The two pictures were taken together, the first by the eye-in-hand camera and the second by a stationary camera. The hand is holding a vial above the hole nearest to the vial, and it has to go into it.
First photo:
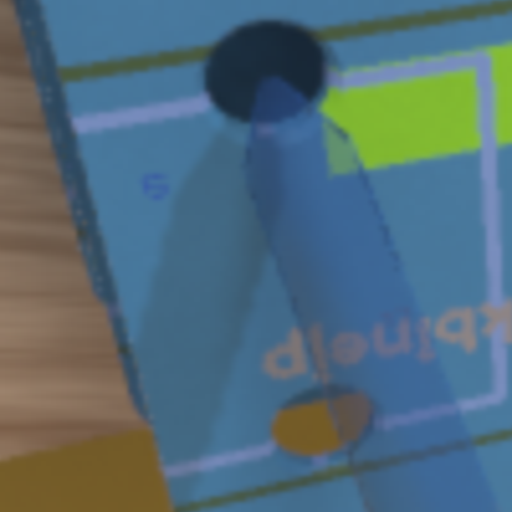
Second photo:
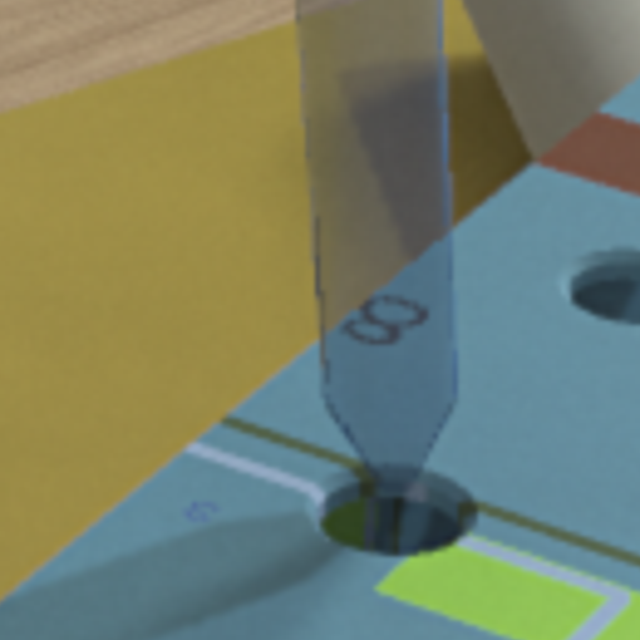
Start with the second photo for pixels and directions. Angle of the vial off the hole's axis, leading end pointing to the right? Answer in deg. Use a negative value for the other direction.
5
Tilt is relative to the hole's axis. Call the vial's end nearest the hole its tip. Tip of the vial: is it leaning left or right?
Right.
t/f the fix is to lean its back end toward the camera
false
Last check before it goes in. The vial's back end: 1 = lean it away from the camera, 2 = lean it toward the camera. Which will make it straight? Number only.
1
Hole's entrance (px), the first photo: (270, 84)
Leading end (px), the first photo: (272, 88)
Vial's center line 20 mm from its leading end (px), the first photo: (352, 299)
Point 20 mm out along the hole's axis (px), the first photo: (348, 252)
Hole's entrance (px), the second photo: (392, 509)
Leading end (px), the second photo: (395, 483)
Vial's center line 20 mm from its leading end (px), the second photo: (381, 226)
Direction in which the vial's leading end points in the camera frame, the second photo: [-0.01, 0.75, 0.67]
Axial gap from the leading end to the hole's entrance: 1.4 mm
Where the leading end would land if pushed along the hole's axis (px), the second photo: (394, 503)
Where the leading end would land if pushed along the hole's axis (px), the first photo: (266, 77)
